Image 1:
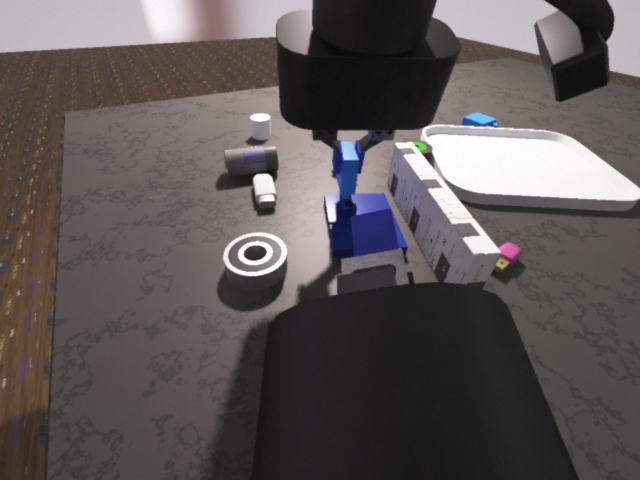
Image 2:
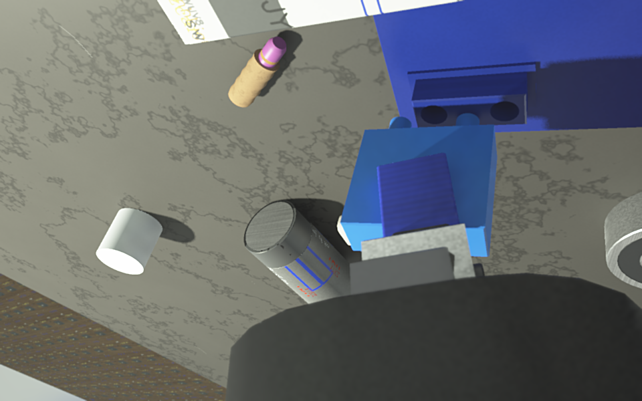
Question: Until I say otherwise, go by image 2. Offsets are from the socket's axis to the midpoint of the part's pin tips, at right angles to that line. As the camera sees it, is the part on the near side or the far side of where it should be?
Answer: the far side

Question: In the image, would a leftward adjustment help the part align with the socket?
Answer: No

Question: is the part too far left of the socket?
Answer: yes

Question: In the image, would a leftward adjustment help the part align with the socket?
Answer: No
